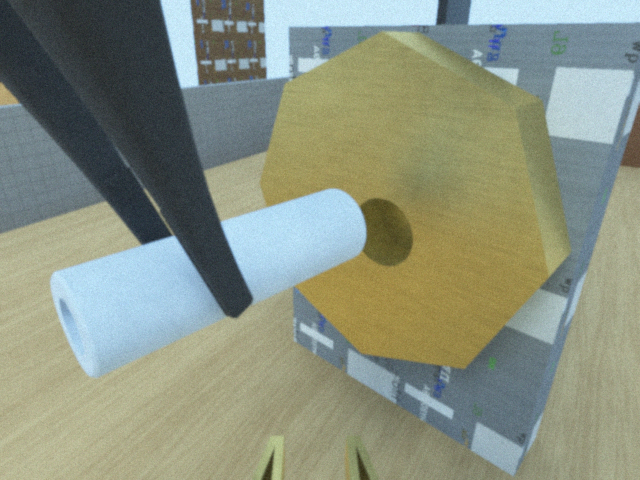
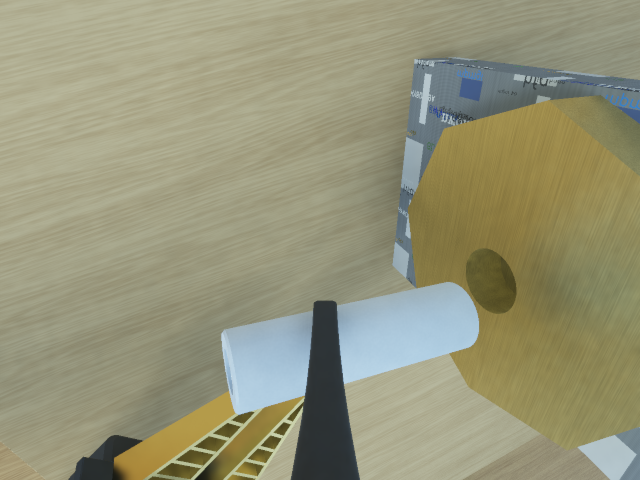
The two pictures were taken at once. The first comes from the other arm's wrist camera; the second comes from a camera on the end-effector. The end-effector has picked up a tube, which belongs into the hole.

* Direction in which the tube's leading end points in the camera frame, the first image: [0.72, -0.29, 0.64]
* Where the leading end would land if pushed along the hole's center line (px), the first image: (384, 204)
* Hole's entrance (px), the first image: (381, 232)
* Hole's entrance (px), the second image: (489, 281)

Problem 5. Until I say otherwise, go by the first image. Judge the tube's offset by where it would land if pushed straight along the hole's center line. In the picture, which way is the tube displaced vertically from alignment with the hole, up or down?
Up
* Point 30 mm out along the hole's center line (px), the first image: (335, 256)
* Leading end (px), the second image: (454, 314)
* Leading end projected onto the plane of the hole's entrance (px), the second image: (510, 297)

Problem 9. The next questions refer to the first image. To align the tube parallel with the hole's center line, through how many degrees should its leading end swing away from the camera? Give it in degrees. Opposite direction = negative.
3

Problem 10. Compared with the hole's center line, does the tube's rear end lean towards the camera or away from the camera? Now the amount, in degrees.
3 deg away
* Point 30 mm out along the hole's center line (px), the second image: (434, 296)
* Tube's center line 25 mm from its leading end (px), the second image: (401, 328)
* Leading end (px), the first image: (338, 224)

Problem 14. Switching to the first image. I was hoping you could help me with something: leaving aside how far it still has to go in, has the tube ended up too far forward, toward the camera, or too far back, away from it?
forward
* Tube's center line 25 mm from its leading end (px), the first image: (285, 244)

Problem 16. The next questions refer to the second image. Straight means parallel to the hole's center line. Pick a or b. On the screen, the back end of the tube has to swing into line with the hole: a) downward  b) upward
a

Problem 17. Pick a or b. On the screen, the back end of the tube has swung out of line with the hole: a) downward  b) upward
b

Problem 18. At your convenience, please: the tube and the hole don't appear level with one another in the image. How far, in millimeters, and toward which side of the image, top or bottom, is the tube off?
Toward the bottom, 9.4 mm

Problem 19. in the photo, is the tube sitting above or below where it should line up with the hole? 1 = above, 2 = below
2

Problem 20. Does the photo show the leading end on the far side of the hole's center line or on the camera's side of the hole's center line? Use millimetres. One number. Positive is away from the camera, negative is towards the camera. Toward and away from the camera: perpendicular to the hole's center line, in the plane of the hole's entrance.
-8.6

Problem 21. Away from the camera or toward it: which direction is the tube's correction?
Away from the camera.
